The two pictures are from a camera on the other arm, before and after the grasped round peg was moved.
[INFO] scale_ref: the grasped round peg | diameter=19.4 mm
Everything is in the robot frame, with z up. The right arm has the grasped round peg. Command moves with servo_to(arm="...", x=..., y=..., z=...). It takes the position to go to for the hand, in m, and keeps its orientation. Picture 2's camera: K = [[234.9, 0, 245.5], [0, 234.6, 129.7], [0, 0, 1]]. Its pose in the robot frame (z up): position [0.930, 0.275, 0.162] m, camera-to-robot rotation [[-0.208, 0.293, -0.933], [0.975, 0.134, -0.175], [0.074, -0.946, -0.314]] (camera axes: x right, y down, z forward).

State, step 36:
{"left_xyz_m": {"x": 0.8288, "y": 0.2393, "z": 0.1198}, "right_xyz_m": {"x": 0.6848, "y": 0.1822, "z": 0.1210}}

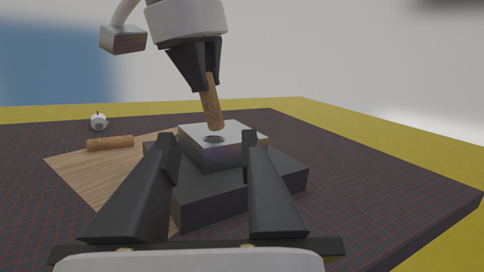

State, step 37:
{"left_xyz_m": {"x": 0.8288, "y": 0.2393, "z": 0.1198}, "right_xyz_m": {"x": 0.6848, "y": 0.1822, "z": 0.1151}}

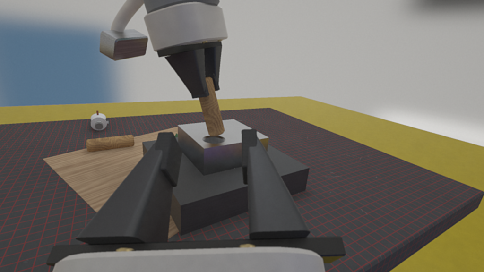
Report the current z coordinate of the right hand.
0.1151 m
